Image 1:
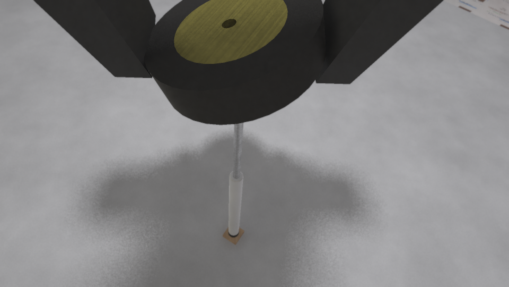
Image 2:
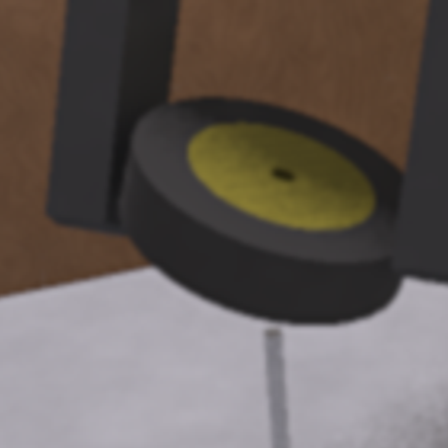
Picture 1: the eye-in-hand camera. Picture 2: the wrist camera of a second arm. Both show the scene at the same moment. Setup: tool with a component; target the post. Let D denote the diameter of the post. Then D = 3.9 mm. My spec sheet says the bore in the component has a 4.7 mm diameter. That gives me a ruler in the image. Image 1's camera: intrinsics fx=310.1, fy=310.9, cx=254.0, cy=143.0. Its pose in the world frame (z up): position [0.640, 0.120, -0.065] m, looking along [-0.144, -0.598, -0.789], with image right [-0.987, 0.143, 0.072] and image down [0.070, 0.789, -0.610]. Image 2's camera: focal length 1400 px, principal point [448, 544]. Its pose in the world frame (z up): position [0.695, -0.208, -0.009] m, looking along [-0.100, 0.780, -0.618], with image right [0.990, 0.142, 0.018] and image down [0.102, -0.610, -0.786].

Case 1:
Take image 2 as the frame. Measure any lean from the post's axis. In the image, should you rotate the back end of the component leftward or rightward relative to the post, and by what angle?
Leftward, 17.0°
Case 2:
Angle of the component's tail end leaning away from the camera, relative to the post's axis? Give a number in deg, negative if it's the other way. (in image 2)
-5.9
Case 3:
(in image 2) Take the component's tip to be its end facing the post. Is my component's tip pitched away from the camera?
Yes.
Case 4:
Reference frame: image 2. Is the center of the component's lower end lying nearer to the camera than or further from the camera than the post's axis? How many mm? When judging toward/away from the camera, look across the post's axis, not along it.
Nearer, 0.7 mm
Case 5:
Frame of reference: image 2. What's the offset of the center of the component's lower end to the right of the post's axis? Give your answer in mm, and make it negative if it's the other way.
-0.4
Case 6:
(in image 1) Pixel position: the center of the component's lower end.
[242, 61]
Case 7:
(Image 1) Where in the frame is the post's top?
[239, 105]
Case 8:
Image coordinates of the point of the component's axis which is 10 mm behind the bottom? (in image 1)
[233, 36]
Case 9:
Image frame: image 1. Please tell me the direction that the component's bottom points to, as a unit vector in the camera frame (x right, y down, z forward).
[0.24, 0.57, 0.78]
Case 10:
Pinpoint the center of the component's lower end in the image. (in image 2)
[264, 241]
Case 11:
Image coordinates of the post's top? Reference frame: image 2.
[272, 332]
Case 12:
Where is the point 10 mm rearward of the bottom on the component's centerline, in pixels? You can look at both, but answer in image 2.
[276, 197]
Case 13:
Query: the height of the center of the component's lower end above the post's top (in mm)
20.4 mm
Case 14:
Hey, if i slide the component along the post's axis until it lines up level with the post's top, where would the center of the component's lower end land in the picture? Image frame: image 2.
[270, 334]
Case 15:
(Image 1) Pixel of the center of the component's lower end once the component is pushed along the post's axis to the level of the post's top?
[240, 104]
